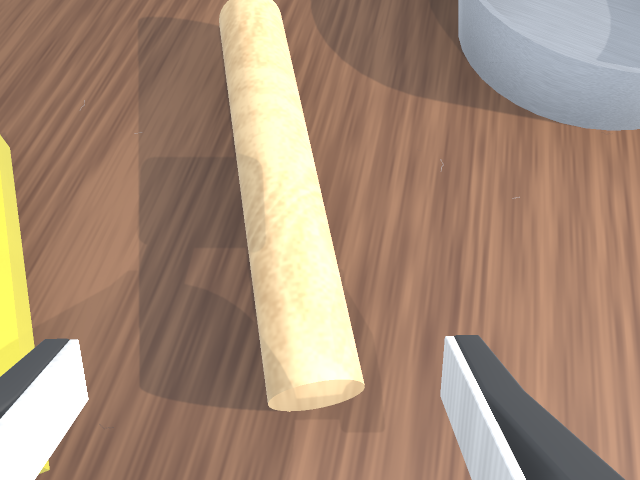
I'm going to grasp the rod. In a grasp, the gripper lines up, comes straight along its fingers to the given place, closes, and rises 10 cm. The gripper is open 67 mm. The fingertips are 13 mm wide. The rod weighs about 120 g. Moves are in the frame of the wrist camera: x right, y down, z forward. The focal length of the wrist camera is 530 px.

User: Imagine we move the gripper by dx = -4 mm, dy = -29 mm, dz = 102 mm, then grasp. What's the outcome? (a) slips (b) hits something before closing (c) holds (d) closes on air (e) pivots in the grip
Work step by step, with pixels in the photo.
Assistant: Open fingertips: (193, 228) and (370, 226)
Their height above the table: 35 mm
Way in: clear.
The fingers overlap it by 7 mm from their tips.
They meet a corner or a slope.
That's too steep for friction to hold.
Answer: a

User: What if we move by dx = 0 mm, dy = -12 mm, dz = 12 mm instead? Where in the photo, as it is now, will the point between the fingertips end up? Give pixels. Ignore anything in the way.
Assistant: (269, 295)

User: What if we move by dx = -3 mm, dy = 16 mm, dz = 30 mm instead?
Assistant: (262, 403)

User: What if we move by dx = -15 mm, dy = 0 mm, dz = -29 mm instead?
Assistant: (130, 420)

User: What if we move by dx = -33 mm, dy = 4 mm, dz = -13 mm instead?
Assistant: (53, 412)
